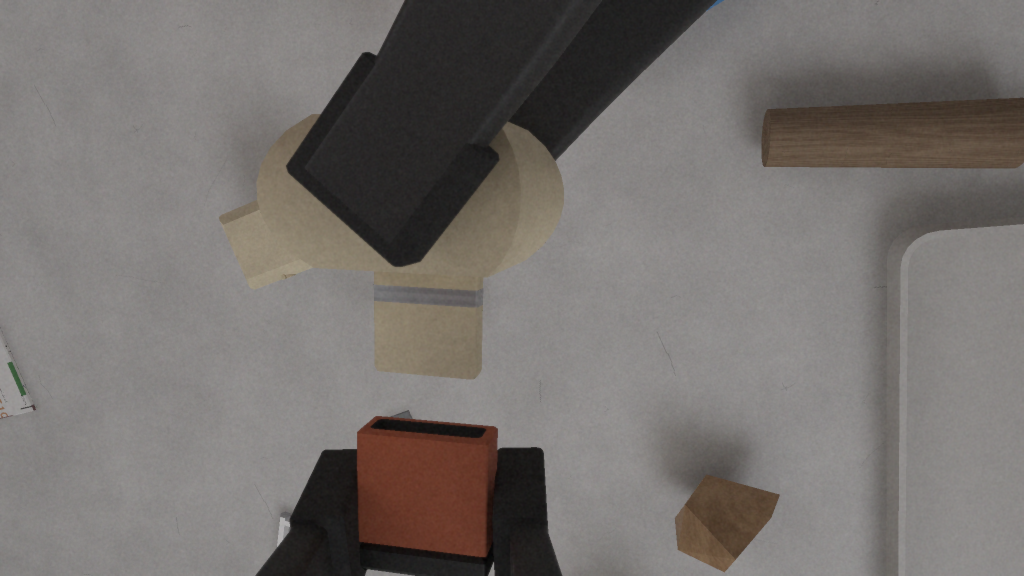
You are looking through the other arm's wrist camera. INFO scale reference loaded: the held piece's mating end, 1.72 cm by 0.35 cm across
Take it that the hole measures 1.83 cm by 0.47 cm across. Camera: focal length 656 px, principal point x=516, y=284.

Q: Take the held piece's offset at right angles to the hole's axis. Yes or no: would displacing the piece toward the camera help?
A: Yes
